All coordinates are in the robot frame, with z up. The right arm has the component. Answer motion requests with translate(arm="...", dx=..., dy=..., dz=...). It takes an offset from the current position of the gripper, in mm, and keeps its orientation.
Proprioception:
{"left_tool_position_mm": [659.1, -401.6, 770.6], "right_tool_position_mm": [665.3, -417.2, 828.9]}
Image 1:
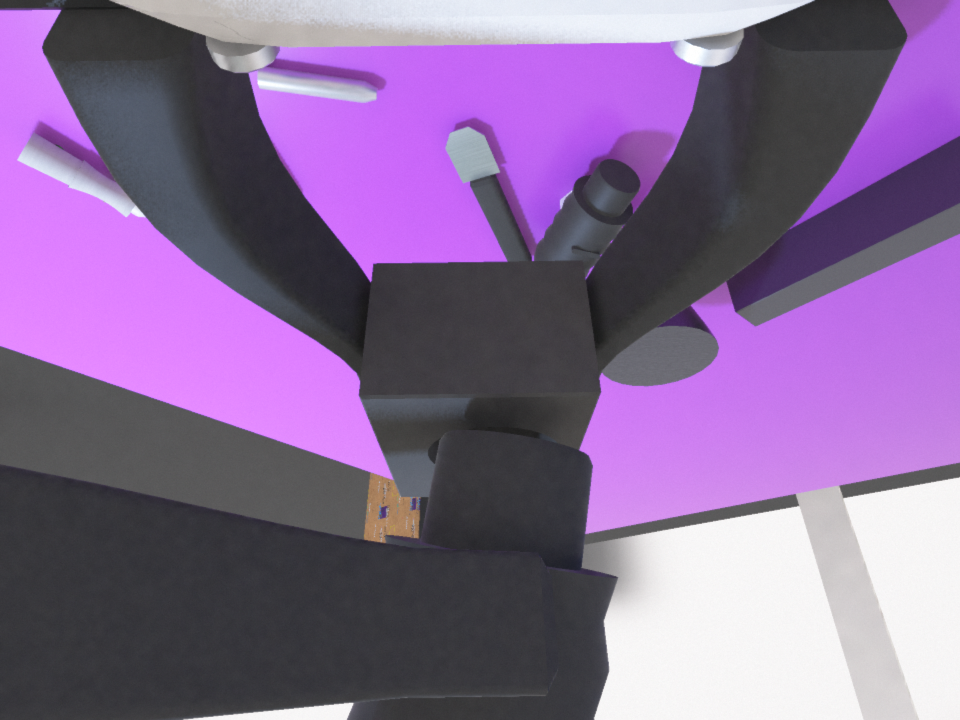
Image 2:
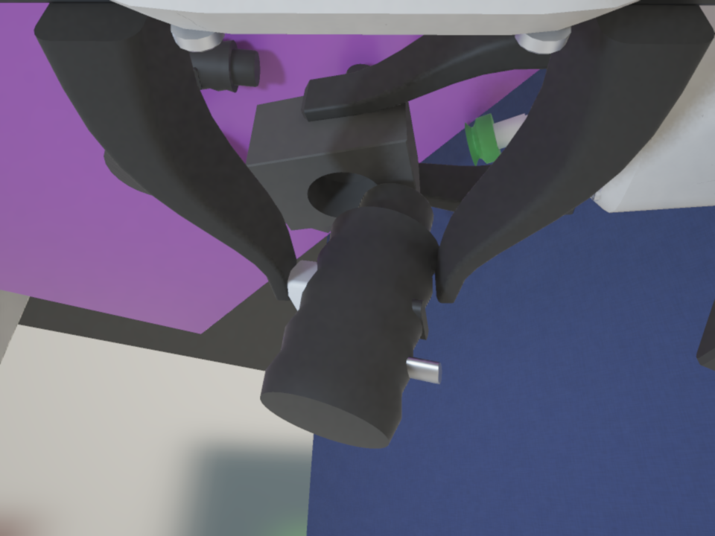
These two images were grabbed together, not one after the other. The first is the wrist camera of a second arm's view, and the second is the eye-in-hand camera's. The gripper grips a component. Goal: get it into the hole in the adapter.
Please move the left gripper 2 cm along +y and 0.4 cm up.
translate(arm="left", dx=0.0, dy=20.0, dz=4.0)
